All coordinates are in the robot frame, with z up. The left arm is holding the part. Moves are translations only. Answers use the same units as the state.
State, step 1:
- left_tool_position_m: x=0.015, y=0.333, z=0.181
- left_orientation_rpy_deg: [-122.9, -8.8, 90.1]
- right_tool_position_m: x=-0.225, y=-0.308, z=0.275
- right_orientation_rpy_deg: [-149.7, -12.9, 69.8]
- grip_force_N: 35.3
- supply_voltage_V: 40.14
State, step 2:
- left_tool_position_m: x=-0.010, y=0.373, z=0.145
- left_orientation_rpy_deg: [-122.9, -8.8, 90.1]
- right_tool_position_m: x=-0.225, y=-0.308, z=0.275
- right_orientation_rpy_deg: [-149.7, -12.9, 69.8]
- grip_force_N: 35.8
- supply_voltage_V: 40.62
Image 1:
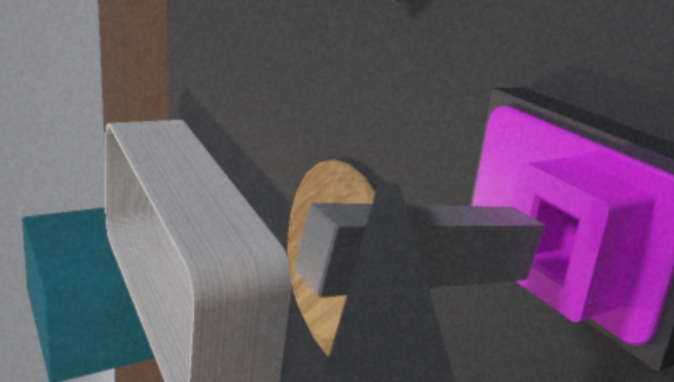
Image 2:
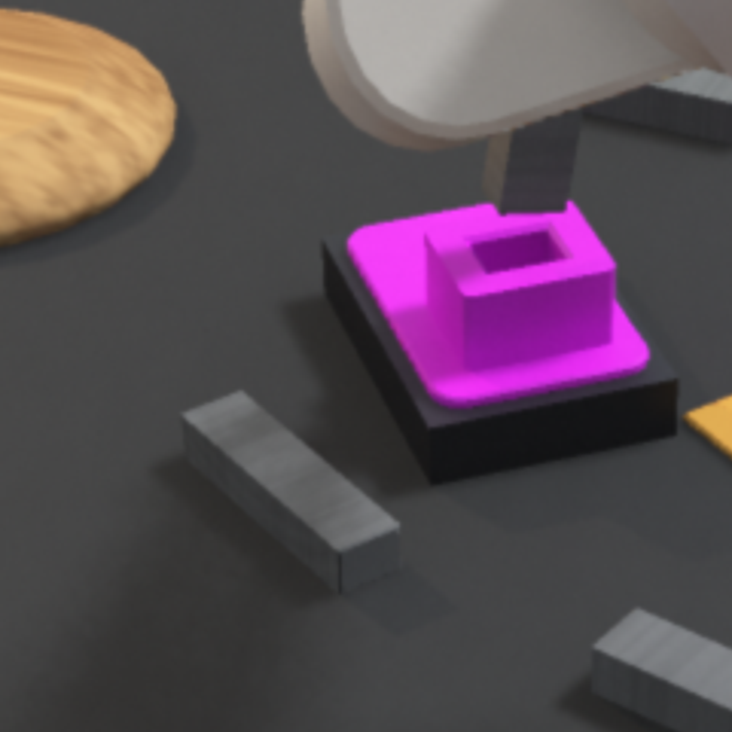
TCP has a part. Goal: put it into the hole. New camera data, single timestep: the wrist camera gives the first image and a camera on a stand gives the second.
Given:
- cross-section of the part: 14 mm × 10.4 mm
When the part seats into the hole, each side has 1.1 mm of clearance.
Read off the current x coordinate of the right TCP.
-0.225
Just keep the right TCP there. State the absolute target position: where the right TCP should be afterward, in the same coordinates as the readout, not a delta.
x=-0.225, y=-0.308, z=0.275
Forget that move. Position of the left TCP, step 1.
x=0.015, y=0.333, z=0.181
